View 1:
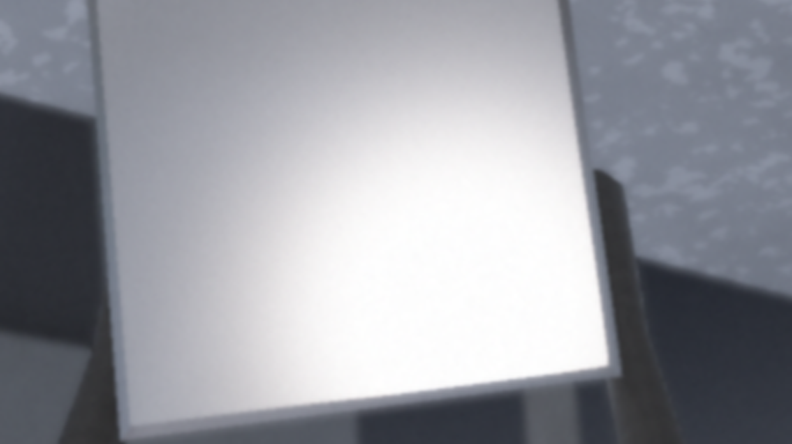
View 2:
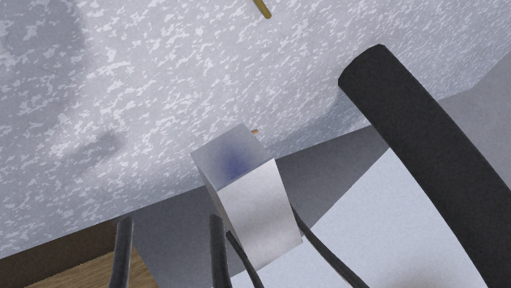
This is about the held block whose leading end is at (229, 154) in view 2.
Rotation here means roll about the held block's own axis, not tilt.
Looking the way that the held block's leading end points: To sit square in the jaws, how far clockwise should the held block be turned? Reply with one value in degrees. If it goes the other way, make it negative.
5
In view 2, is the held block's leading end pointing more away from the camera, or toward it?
Toward
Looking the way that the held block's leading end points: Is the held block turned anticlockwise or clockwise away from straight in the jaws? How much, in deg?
5° anticlockwise
